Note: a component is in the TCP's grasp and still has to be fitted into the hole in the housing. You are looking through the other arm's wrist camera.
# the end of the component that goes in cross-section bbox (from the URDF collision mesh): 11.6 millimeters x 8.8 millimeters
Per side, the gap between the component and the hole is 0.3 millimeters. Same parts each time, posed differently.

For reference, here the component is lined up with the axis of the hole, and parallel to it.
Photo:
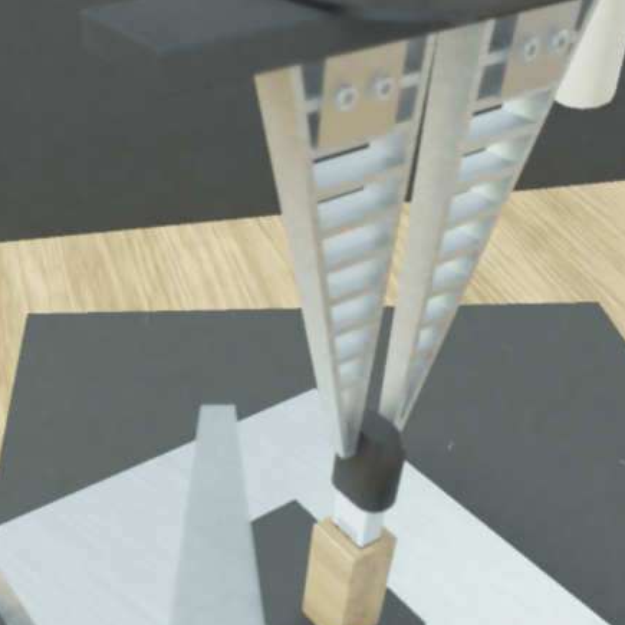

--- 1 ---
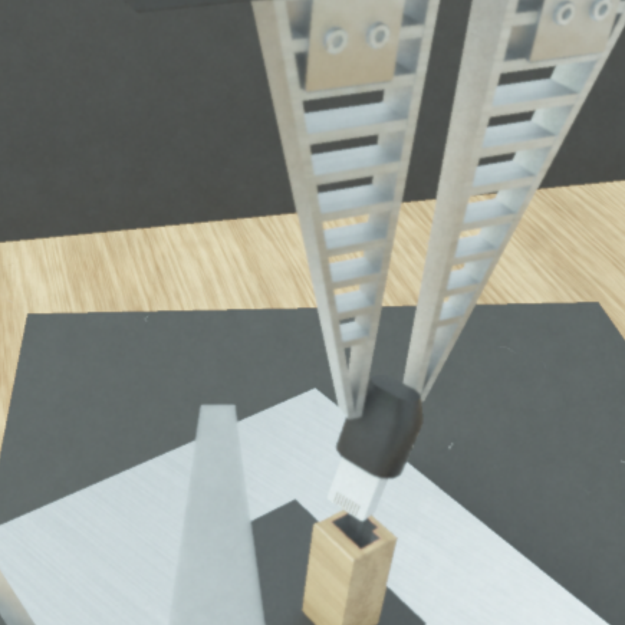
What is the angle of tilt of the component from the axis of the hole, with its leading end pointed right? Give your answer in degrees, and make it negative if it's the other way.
-9
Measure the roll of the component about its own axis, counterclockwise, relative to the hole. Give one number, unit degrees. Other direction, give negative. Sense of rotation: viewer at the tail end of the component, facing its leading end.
15
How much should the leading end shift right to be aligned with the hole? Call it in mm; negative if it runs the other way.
2
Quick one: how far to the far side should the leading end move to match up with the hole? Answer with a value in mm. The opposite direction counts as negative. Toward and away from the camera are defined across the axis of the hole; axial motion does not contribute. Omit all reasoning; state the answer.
-2
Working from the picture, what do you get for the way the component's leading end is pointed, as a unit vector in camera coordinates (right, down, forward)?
[-0.21, 0.81, 0.55]

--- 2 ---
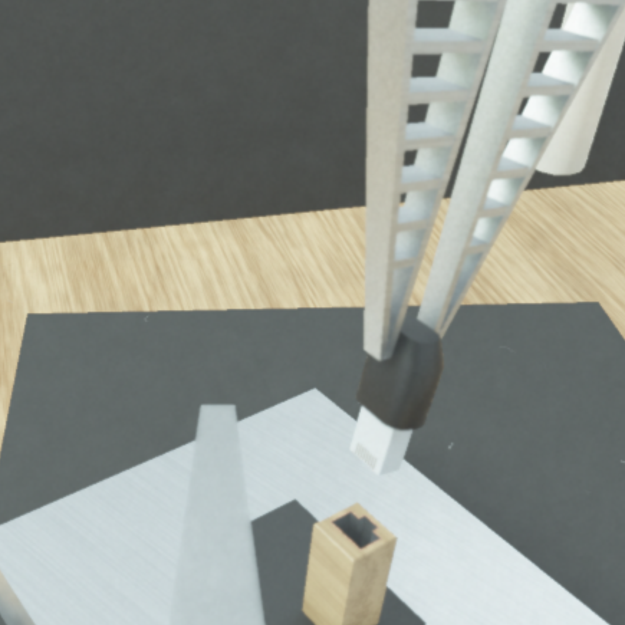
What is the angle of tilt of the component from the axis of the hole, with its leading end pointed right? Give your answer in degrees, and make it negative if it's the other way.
-5
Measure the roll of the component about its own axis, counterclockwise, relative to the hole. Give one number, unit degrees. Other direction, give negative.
-4
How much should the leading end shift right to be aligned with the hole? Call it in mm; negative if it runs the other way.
-1
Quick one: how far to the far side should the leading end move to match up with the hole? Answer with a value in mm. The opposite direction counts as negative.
1
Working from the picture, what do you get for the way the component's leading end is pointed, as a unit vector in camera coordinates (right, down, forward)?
[-0.13, 0.79, 0.60]

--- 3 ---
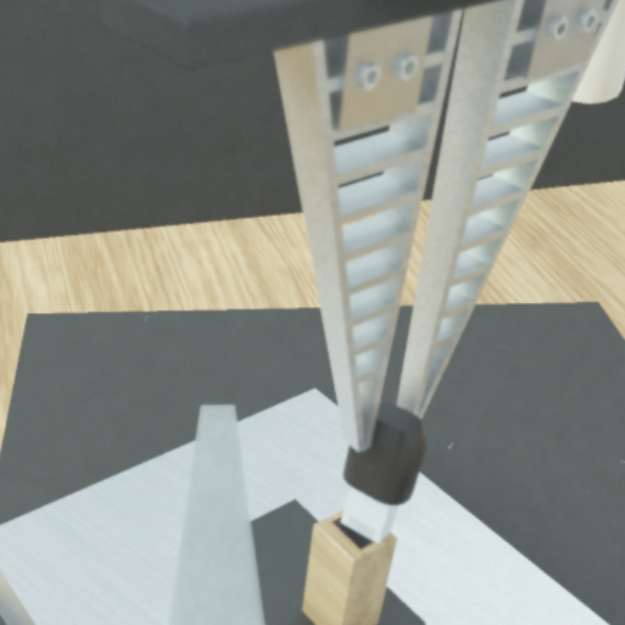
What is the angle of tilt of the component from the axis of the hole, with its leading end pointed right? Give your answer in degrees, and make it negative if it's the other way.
-3
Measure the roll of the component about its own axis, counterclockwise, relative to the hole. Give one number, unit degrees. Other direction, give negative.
16
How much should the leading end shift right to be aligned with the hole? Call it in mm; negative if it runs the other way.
-3
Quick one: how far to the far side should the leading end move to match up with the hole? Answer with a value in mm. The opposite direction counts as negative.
2
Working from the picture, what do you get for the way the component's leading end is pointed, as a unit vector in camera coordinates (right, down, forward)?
[-0.06, 0.76, 0.65]

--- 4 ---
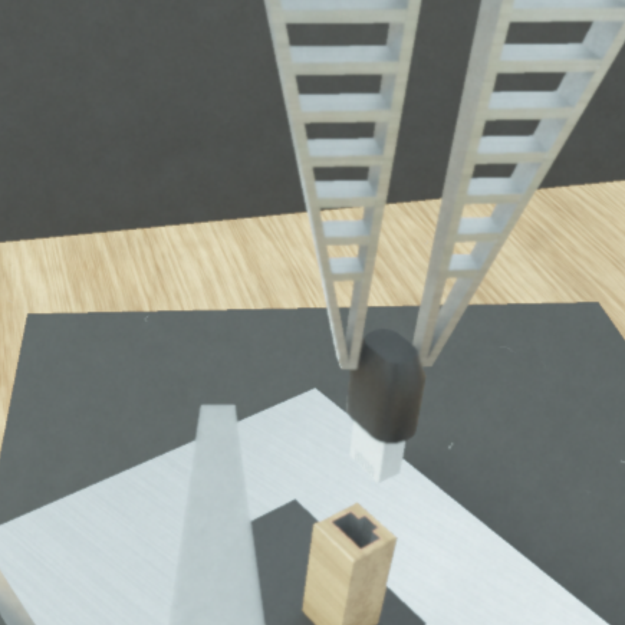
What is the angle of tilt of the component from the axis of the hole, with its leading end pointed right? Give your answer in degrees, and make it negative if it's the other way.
2
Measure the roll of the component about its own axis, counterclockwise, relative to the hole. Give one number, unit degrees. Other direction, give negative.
-4
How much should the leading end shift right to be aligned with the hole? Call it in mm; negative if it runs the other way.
-2
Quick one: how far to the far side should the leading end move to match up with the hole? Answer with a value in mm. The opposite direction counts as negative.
1
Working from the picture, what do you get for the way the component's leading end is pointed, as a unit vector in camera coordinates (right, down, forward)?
[0.04, 0.71, 0.71]

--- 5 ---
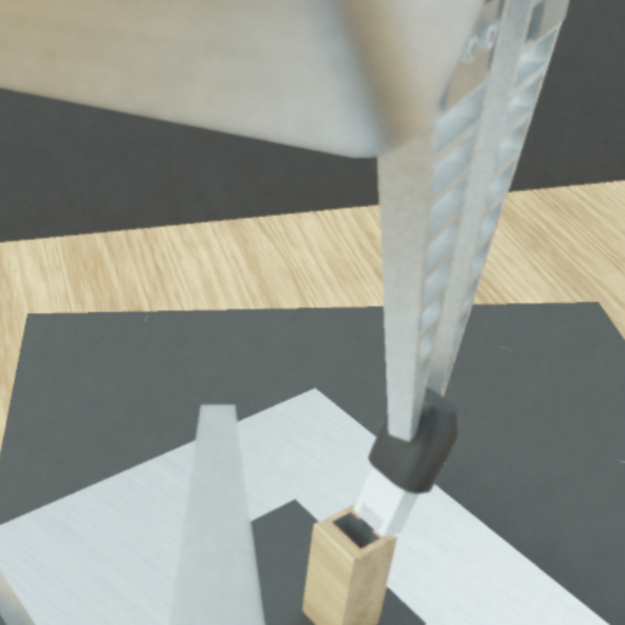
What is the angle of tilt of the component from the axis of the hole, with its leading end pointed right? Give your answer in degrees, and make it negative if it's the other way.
-12
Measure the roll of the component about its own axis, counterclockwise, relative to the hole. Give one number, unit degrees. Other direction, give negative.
-2
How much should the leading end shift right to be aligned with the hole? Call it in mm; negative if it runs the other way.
-5
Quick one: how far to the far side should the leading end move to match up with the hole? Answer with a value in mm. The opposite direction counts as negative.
4
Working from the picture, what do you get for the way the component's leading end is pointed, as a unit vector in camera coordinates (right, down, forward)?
[-0.27, 0.83, 0.50]

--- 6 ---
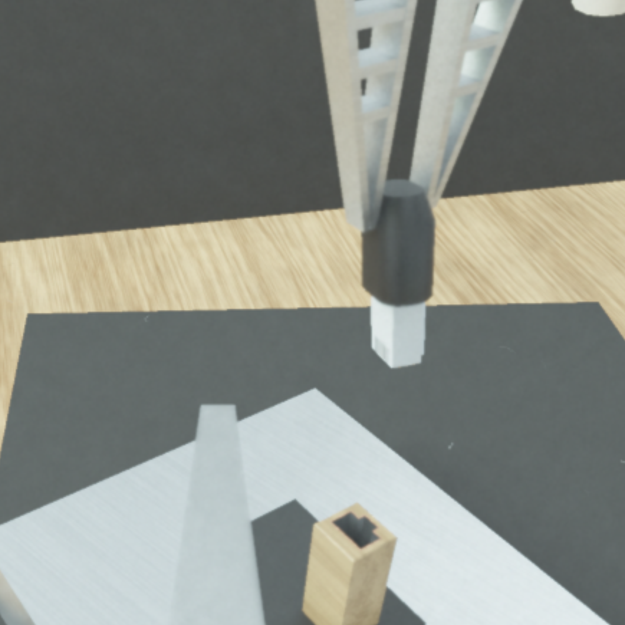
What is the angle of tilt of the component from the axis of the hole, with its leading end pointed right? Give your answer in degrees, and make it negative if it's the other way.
9
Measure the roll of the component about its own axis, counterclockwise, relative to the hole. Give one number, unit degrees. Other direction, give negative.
-21
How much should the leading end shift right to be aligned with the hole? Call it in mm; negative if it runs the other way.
-2
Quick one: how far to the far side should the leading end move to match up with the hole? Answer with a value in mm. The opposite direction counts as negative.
2
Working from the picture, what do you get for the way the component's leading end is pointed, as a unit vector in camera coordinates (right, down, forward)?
[0.11, 0.84, 0.53]

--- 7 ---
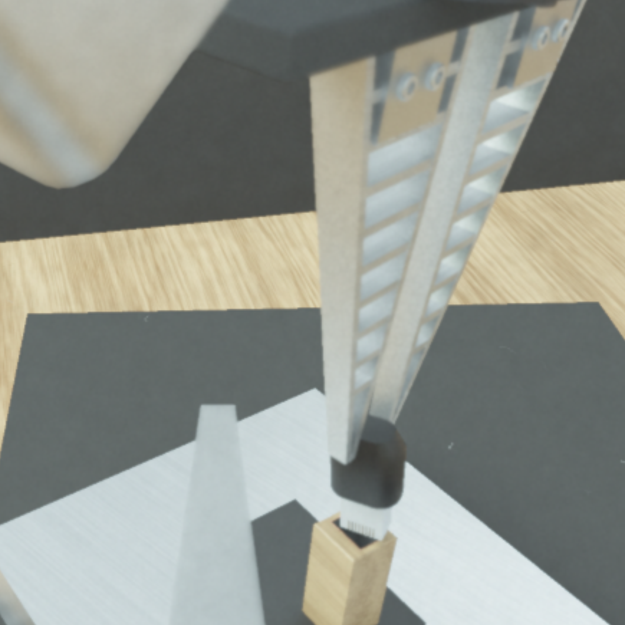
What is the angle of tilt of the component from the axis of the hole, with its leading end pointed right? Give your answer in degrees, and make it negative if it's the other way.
6
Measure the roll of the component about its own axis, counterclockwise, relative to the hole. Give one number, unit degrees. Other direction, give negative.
26
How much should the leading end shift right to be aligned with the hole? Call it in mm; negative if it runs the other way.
-2
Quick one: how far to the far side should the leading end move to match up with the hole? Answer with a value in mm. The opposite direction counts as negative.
1
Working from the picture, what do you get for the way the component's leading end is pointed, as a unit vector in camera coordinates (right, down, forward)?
[0.12, 0.67, 0.73]
